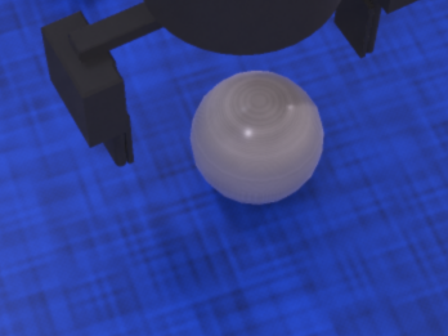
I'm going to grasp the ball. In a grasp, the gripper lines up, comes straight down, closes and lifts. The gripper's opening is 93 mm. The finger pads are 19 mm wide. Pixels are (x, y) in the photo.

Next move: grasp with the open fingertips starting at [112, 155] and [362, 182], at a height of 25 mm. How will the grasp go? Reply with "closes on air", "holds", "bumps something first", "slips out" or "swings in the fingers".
holds
